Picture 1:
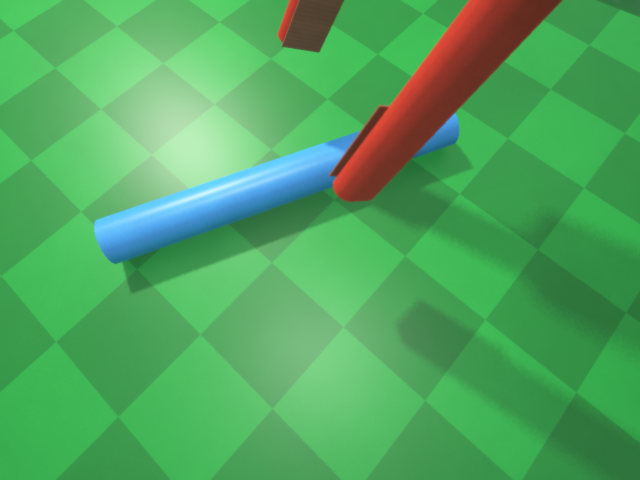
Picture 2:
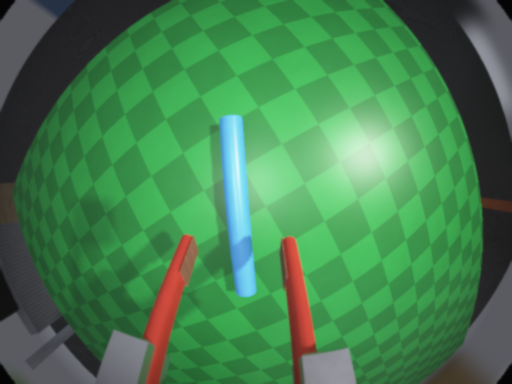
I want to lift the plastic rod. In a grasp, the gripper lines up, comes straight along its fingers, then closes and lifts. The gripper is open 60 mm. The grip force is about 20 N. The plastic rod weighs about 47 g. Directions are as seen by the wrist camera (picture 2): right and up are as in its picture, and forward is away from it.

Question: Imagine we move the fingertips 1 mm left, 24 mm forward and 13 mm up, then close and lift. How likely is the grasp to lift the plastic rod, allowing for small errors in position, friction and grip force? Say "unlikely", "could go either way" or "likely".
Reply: unlikely
